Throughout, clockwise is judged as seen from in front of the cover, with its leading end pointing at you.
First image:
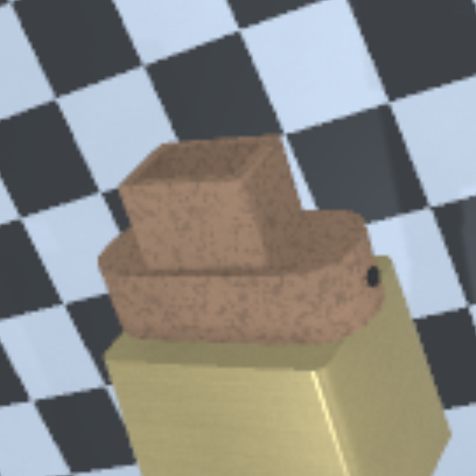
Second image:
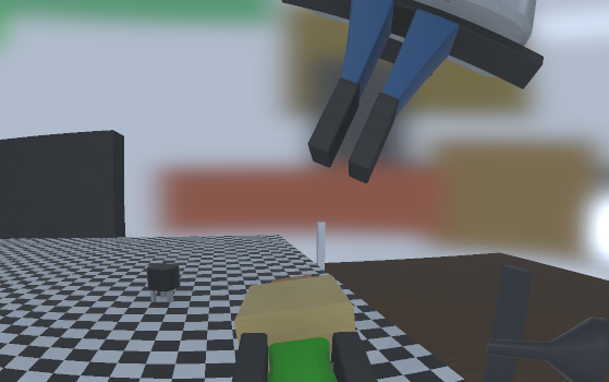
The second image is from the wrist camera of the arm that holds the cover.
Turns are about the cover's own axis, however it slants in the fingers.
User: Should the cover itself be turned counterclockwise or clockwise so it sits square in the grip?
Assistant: Counterclockwise
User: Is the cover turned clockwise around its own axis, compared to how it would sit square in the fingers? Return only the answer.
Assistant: Yes
